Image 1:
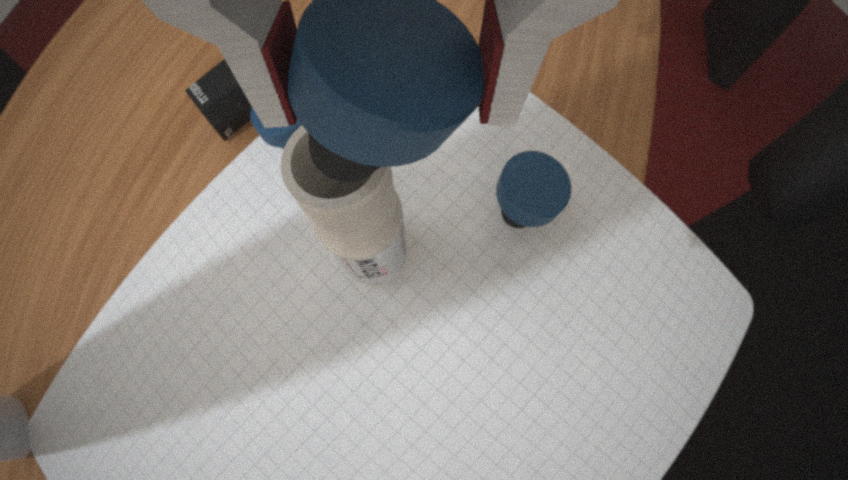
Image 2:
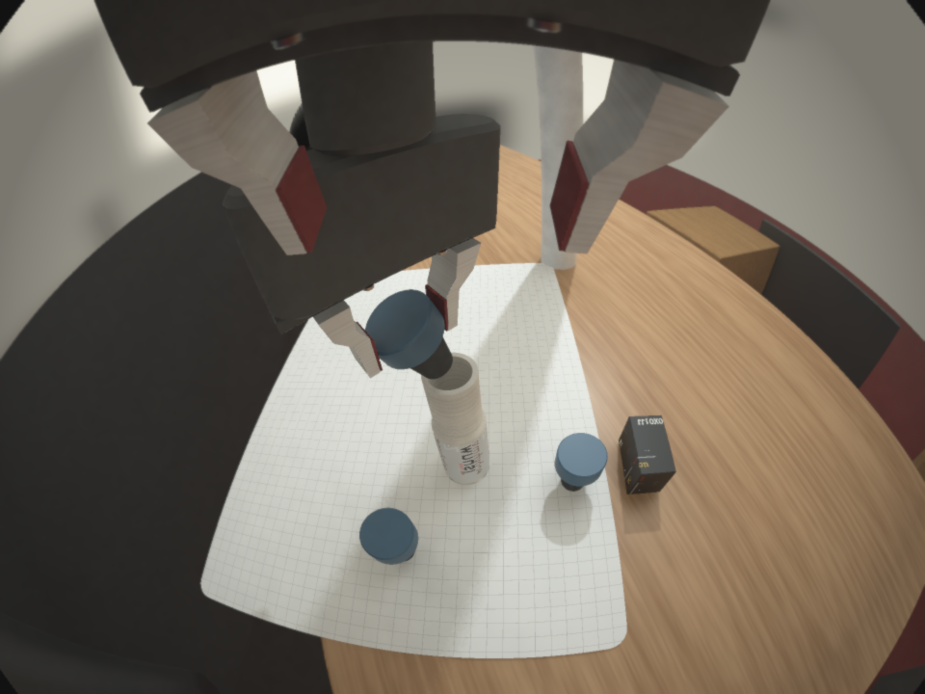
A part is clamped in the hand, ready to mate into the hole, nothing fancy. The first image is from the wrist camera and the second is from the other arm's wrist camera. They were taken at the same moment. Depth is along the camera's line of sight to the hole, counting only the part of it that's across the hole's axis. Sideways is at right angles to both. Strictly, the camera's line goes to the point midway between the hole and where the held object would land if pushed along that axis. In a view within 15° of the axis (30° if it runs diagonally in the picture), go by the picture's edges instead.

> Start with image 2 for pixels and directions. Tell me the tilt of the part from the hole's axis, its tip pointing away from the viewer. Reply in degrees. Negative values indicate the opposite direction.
11
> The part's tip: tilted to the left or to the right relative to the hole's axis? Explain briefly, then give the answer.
Tip at [436, 362]
30 mm back along its center line: [410, 335]
If it were straight, that would be at [427, 322]
The difference has a component of 19.5 px to the left
At about 1.96 px/mm, that's 19.5 / 1.96 = 9.9 mm
Its upper end leans asin(9.9 / 30) = 19° that way, so its tip points to the right
Answer: Right
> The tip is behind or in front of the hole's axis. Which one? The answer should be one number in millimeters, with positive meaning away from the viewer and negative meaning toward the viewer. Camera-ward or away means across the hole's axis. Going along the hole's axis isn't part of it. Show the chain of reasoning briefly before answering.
Image 2: tip at [436, 362], hole at [449, 372]
Image 1: tip at [345, 148], hole at [333, 157]
Let g be the gap along the axis, d the offset away from image 2's camera, and s the offset to the right in image 2
s ≈ -6.3 mm
In image 2 it looks 6.7 mm out along the axis: 0.69 g + 0.72 d + 0.02 s = 6.7
In image 1 it looks 1.0 mm out along the axis: 0.51 g - 0.51 d + 0.69 s = 1.0
Solving: g = 10.2 mm, d = -0.3 mm
Answer: -0.3
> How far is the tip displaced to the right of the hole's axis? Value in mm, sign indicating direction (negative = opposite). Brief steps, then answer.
Tip at [436, 362], hole at [449, 372]
Gap along the axis ≈ 10.2 mm
Pushed straight in, it lands at [439, 375]
Its miss has a component of 10.7 px to the left
Scale that way ≈ 1.69 px/mm
Offset = 10.7 / 1.69 = 6.3 mm
Answer: -6.3
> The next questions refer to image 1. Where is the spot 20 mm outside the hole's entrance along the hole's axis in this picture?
[319, 121]
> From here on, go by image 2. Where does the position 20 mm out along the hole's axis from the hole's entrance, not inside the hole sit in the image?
[444, 347]
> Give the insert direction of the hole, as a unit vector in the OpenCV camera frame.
[0.09, 0.72, 0.69]
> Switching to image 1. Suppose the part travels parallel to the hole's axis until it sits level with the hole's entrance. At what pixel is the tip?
[351, 164]
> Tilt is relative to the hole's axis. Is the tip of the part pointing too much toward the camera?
No
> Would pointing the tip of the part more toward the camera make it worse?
No
